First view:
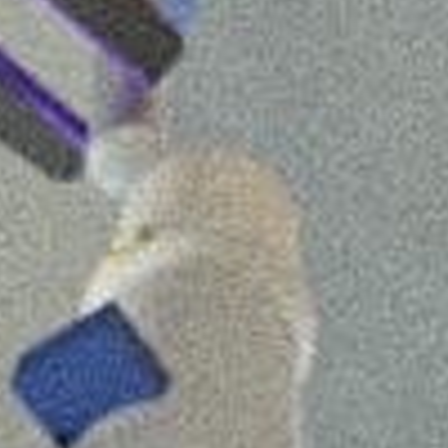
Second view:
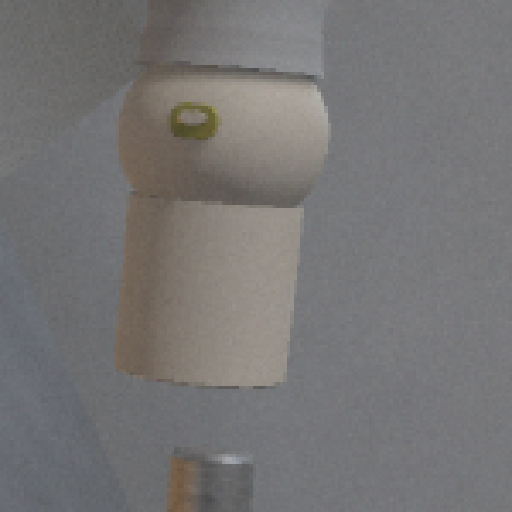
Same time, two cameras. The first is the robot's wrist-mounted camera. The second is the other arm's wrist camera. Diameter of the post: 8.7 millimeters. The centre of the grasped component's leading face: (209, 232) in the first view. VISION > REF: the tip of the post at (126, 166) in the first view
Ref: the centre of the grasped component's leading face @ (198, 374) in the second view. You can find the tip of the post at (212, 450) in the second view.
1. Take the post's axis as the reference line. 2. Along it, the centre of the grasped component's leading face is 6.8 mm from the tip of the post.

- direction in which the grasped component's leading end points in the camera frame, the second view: [-0.08, 0.97, 0.22]
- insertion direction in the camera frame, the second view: [-0.06, 0.99, 0.16]
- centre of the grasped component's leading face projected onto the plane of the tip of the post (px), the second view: (194, 437)
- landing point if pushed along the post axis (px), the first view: (208, 207)

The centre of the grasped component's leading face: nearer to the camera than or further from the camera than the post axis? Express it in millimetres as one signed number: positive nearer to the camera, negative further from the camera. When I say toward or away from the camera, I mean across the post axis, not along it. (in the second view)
-9.7

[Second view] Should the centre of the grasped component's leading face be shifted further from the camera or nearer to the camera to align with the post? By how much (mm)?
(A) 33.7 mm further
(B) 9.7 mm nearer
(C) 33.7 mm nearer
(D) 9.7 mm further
B
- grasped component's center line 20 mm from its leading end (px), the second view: (217, 184)
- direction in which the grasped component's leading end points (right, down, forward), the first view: [0.14, -0.43, 0.89]

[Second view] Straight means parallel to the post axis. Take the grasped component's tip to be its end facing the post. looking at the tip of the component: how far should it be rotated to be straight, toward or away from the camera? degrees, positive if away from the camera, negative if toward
-3°
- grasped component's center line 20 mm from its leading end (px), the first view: (199, 309)
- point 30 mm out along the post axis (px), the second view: (234, 149)

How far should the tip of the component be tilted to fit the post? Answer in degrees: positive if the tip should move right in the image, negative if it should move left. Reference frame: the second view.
+2°

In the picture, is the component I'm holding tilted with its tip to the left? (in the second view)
Yes

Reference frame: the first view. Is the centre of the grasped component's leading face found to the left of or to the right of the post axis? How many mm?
8.7 mm right
